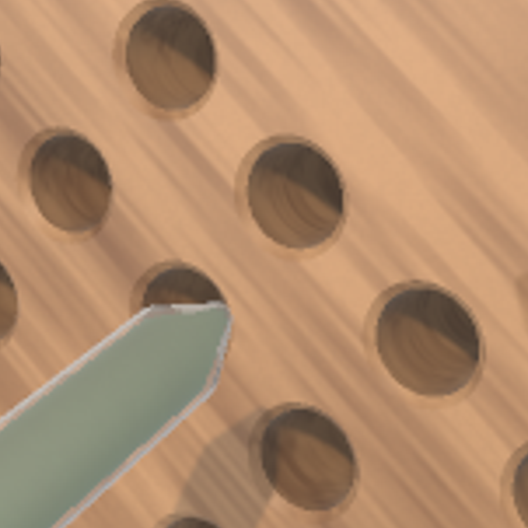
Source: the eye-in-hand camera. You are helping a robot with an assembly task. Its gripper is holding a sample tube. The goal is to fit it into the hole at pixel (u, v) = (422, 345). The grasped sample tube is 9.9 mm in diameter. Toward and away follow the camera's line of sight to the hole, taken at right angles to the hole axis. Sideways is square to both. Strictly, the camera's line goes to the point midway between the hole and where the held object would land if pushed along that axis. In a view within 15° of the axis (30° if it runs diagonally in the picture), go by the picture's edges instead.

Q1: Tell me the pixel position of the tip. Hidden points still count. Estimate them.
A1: (221, 314)

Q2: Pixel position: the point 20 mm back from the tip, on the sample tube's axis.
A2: (103, 413)

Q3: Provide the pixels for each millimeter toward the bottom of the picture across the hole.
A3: 8.9

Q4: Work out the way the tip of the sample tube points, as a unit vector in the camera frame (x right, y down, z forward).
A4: [0.47, -0.31, 0.83]

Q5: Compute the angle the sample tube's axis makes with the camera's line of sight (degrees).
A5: 40°

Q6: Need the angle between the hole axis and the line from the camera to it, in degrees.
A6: 29°

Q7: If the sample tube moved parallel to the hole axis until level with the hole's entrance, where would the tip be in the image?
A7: (374, 236)

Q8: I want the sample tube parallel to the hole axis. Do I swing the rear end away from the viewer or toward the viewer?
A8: Toward

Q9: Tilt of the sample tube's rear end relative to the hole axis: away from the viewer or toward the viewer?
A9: Away

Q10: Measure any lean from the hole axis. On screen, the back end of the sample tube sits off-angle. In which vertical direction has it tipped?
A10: Down

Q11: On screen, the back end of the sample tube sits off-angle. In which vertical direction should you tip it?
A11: Up
